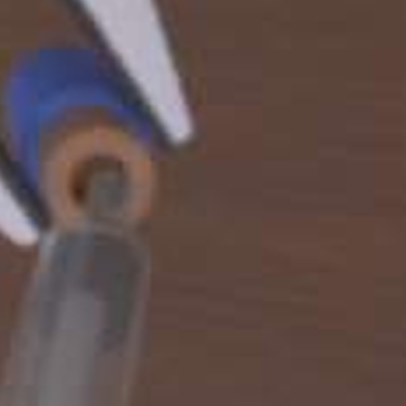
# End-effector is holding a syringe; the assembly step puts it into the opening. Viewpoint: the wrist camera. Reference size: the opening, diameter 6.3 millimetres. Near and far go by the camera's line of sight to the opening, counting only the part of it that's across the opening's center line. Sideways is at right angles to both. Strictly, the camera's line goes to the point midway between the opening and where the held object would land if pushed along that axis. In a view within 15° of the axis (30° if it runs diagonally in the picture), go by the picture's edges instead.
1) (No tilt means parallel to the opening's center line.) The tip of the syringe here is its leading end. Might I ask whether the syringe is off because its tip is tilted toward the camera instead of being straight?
Yes

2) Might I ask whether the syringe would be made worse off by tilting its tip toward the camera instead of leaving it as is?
Yes

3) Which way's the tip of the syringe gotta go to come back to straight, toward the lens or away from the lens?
Away

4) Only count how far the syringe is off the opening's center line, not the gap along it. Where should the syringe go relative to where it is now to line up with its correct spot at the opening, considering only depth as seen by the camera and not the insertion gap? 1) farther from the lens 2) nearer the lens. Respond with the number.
1

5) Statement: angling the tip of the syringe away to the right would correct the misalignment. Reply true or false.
false

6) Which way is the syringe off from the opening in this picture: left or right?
right

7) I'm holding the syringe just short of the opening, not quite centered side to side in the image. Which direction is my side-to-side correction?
Leftward.
